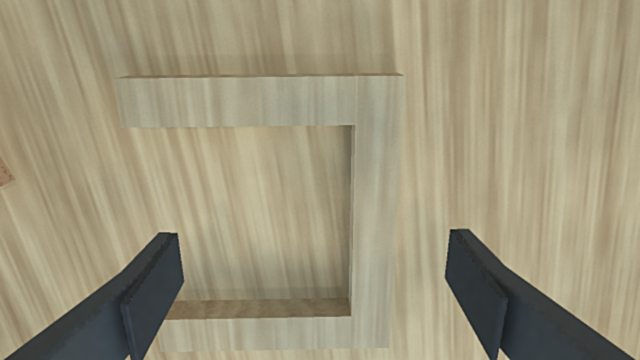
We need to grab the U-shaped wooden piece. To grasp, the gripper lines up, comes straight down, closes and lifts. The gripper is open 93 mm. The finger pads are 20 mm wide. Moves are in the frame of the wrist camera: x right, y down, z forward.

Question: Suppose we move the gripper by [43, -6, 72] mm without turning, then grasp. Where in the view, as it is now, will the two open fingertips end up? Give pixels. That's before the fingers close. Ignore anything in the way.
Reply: [309, 219] and [484, 217]

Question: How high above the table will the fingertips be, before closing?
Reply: 10 mm

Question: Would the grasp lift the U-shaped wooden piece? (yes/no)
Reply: yes

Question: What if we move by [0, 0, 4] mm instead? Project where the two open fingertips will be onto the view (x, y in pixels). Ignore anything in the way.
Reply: [185, 254] and [442, 251]

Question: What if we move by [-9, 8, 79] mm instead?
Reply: [215, 244] and [385, 242]
